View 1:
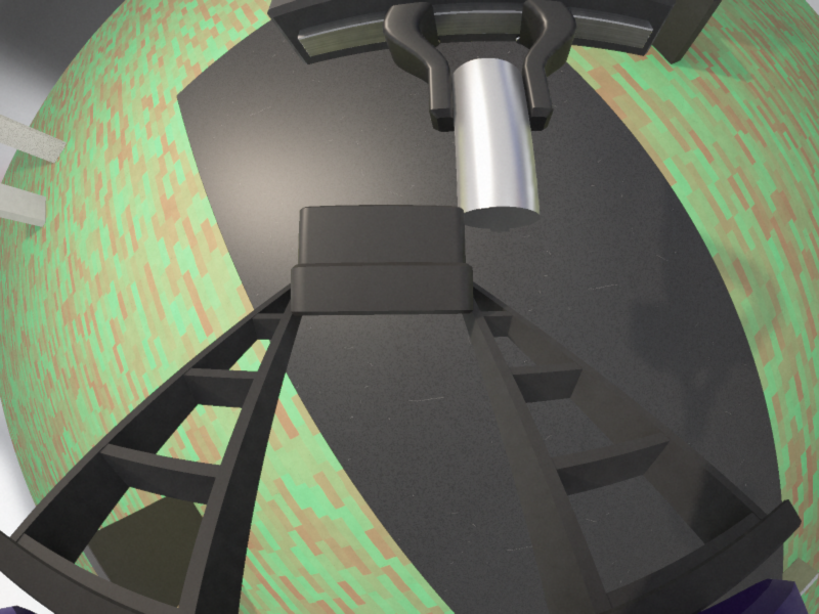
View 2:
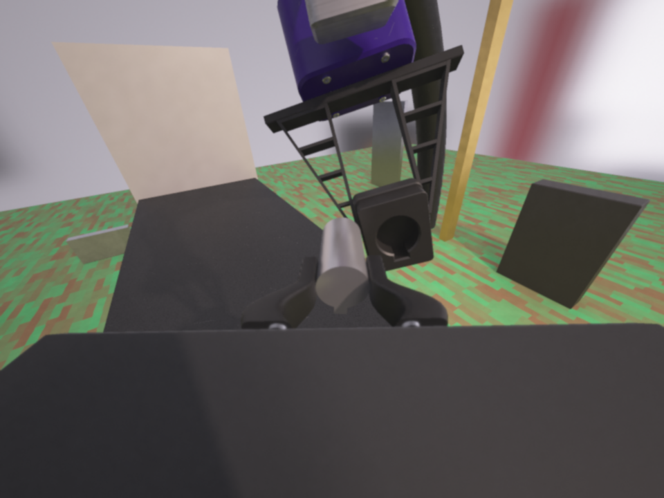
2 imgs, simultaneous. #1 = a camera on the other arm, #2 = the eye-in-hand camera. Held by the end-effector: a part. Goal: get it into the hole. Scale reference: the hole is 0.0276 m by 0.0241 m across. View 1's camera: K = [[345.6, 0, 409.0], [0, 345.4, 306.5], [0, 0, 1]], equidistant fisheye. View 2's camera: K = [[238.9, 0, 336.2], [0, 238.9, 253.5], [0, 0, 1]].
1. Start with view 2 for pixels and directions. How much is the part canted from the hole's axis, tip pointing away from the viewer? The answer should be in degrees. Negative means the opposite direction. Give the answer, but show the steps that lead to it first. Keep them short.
Tip at [341, 235]
30 mm back along its center line: [342, 265]
If it were straight, that would be at [342, 264]
The difference has a component of 0.8 px away from the viewer
At about 1.84 px/mm, that's 0.8 / 1.84 = 0.4 mm
Its rear end leans asin(0.4 / 30) = 1° that way, so its tip points toward the viewer
Answer: -1

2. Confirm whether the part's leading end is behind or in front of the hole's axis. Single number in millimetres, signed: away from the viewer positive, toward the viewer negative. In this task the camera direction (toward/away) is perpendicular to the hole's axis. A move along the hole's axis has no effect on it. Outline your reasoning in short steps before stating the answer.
View 2: tip at [341, 235], hole at [397, 236]
View 1: tip at [499, 218], hole at [381, 227]
Let g be the gap along the axis, d the offset away from view 2's camera, and s the offset to the right in view 2
s ≈ -30.5 mm
In view 2 it looks -14.5 mm out along the axis: 0.51 g + 0.84 d + 0.18 s = -14.5
In view 1 it looks 3.1 mm out along the axis: 0.97 g - 0.24 d = 3.1
Solving: g = 0.5 mm, d = -11.0 mm
Answer: -11.0

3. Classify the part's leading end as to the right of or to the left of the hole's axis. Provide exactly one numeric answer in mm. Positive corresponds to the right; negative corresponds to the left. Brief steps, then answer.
Tip at [341, 235], hole at [397, 236]
Gap along the axis ≈ 0.6 mm
Pushed straight in, it lands at [341, 234]
Its miss has a component of 54.1 px to the left
Scale that way ≈ 1.77 px/mm
Offset = 54.1 / 1.77 = 30.6 mm
Answer: -30.6

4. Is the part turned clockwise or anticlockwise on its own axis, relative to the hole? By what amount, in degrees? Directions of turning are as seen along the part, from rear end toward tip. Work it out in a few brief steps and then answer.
Across its tip, its midline runs from [322, 234] to [360, 236]
Matched to the hole, that would run from [323, 240] to [360, 230]
So it's rolled about 20° clockwise
Answer: 20° clockwise

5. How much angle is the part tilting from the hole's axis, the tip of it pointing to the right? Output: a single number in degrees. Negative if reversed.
+1
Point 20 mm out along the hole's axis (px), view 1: [382, 163]
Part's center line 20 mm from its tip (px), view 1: [494, 151]
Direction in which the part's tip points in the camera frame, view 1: [0.00, 1.00, -0.02]
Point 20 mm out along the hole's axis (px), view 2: [406, 254]
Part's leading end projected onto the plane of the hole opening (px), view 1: [499, 221]
